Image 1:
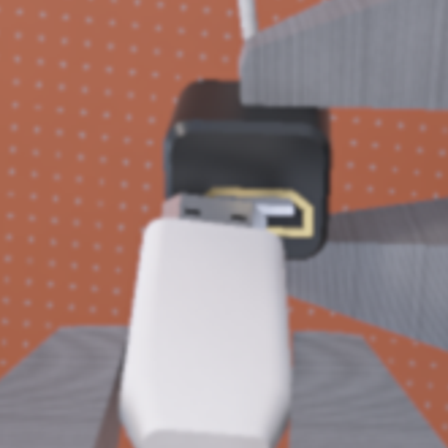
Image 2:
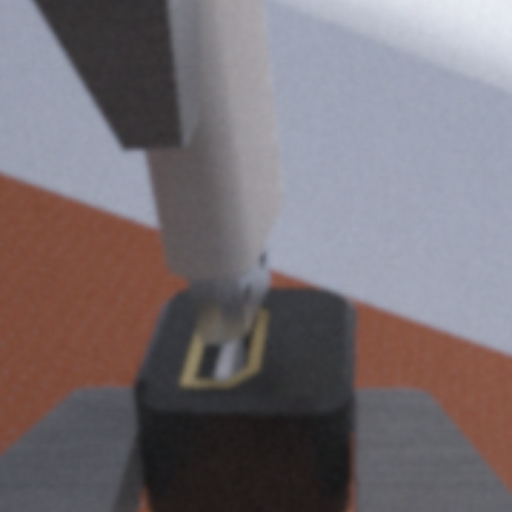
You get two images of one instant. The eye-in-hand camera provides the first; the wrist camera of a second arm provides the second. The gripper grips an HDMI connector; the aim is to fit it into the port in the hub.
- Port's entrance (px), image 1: (252, 212)
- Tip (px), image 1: (214, 211)
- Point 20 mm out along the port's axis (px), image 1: (243, 294)
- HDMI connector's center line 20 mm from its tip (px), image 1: (210, 303)
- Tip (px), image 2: (239, 307)
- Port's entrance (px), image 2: (229, 339)
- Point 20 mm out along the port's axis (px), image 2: (219, 160)
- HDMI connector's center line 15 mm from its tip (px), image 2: (221, 184)
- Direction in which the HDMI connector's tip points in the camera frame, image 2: [0.04, 0.83, 0.55]
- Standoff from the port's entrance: 0.0008 m
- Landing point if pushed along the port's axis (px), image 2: (239, 313)
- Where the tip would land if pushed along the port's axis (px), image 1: (215, 208)
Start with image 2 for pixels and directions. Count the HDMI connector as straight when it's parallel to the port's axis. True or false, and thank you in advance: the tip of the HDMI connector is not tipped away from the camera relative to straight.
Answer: False
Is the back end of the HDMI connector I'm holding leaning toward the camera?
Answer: Yes.
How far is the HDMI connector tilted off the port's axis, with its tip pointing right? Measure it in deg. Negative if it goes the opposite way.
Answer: 5
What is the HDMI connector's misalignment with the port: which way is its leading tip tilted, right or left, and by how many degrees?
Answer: Right, 5 degrees
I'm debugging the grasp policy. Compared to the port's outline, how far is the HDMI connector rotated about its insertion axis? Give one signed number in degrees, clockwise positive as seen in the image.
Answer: 9°
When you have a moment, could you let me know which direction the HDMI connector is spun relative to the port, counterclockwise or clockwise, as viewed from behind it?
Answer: Clockwise
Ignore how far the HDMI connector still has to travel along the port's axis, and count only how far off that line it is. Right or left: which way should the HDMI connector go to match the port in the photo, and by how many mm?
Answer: Left, 1.2 mm
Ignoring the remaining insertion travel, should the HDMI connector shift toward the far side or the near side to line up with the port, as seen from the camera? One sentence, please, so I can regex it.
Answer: It should shift toward the near side.
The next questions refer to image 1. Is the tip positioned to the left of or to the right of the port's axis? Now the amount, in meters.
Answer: 0.0052 m left
